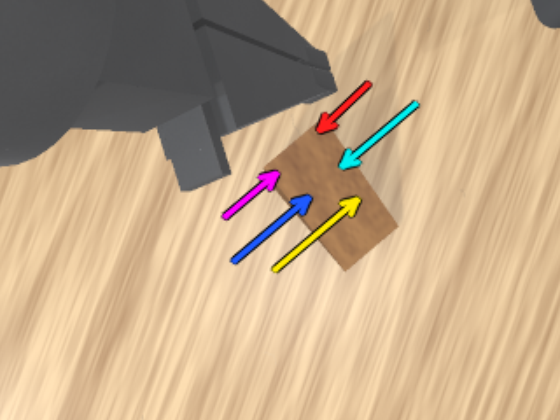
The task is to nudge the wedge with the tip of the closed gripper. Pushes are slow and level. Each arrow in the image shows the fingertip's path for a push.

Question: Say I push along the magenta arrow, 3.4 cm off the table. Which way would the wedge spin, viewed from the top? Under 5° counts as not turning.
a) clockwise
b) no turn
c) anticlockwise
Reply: a
